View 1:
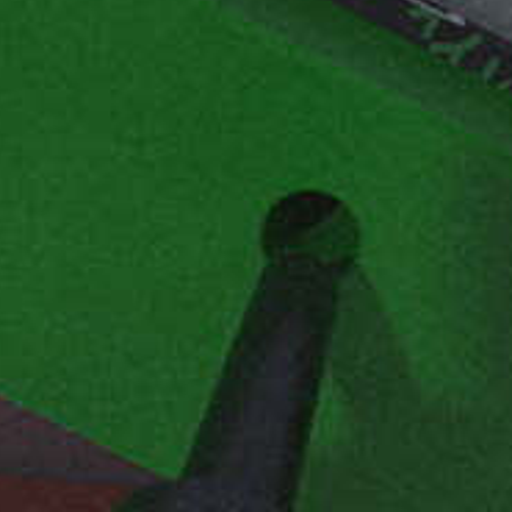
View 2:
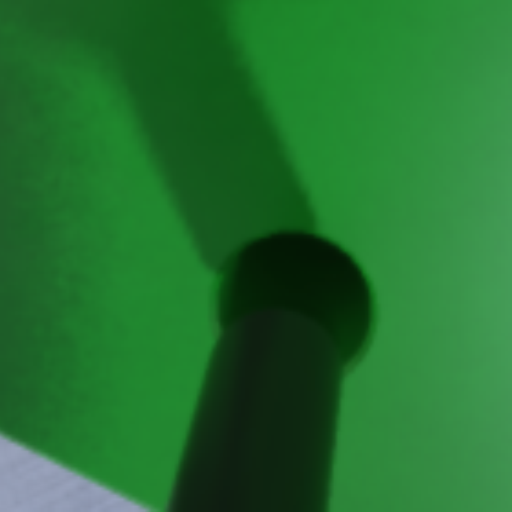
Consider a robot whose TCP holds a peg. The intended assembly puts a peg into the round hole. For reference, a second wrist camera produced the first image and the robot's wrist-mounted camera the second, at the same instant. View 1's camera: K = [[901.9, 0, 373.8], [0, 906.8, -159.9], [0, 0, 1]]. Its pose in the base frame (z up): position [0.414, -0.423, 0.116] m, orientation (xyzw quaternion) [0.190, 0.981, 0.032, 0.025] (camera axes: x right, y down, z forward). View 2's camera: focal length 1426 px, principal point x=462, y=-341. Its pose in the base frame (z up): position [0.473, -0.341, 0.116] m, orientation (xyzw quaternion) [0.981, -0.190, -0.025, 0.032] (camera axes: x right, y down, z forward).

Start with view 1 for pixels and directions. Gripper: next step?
Swing the peg's back end 3° right, pivoting on its tip. Then push it straight in.
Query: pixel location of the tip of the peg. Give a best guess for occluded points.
x=297, y=294
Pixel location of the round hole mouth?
x=310, y=241
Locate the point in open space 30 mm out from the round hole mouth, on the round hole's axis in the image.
x=263, y=461
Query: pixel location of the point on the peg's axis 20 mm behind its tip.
x=247, y=455
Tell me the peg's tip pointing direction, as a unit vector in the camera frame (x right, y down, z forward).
[0.10, -0.08, 0.99]
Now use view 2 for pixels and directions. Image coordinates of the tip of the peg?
x=274, y=375
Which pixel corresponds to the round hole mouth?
x=292, y=311
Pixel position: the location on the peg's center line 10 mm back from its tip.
x=253, y=482
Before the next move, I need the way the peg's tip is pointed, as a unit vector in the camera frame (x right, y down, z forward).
[-0.02, -0.06, 1.00]
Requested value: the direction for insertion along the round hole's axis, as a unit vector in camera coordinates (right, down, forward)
[0.04, -0.07, 1.00]
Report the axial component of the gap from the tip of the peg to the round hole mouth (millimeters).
8 mm
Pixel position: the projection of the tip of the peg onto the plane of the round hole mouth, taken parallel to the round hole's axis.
x=296, y=301
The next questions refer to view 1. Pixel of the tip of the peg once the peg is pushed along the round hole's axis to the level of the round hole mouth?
x=307, y=247
